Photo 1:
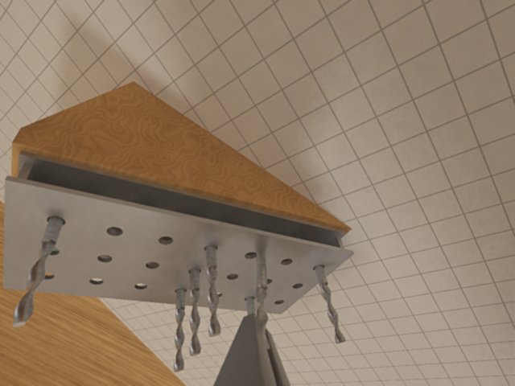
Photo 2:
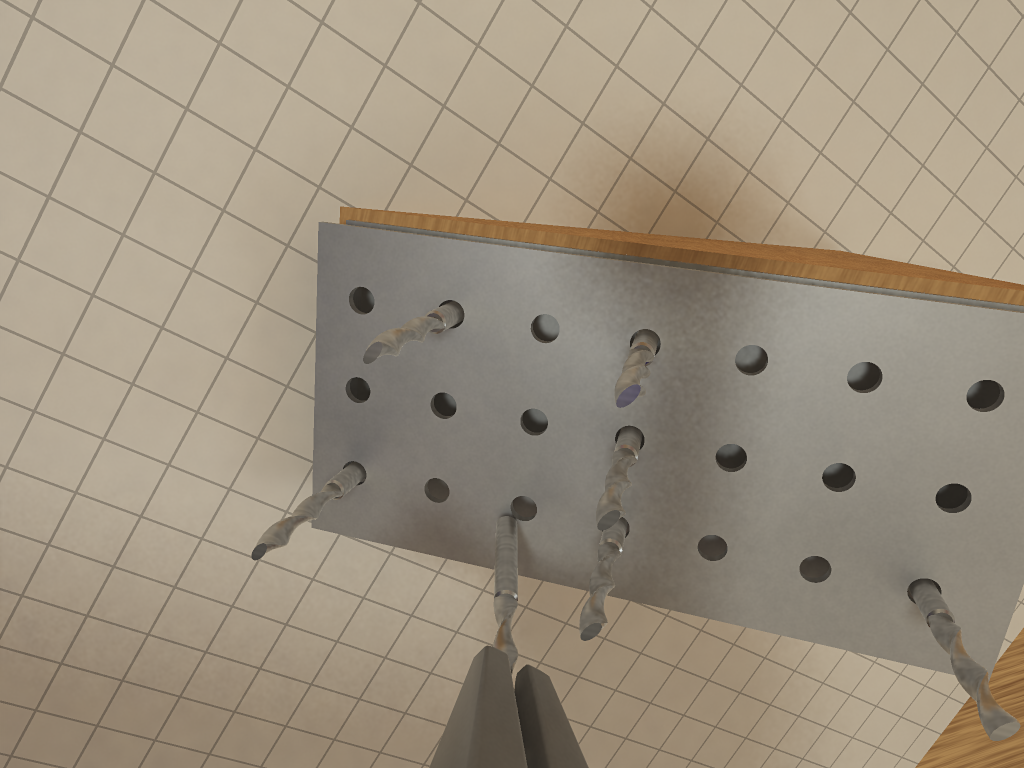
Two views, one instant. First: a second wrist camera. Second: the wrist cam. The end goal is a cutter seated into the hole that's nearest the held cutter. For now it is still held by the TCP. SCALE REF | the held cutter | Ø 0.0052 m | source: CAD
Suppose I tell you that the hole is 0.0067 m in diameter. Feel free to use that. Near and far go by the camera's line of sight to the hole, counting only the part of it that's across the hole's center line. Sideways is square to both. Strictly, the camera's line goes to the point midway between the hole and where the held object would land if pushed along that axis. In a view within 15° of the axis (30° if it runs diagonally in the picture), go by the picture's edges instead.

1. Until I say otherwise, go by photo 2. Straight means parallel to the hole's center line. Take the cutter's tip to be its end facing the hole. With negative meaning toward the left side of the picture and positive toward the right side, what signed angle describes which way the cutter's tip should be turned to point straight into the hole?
+18°

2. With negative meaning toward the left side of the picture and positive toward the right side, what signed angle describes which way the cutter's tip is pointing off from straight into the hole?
-18°

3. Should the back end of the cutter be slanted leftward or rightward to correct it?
It should be slanted leftward.

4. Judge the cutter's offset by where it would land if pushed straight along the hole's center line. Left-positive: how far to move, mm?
-1.9 mm

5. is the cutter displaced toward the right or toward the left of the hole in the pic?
toward the left

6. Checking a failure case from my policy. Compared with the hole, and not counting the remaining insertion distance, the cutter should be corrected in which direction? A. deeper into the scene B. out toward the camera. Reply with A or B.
B

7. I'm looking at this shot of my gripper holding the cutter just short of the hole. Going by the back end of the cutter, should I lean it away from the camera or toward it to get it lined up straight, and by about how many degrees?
Toward the camera, 7°

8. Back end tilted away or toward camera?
away
